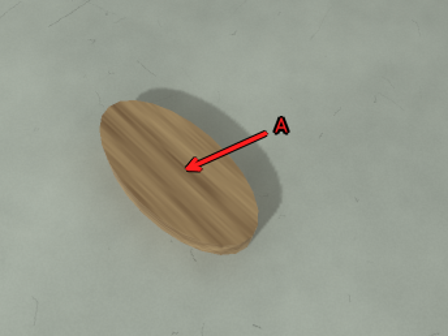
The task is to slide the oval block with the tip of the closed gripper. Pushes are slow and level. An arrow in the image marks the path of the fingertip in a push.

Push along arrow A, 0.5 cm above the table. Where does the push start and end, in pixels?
From (265, 133) to (188, 168)

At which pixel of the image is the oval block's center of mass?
(176, 175)

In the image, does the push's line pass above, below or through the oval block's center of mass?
Through it

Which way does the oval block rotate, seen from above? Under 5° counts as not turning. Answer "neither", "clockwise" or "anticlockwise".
neither
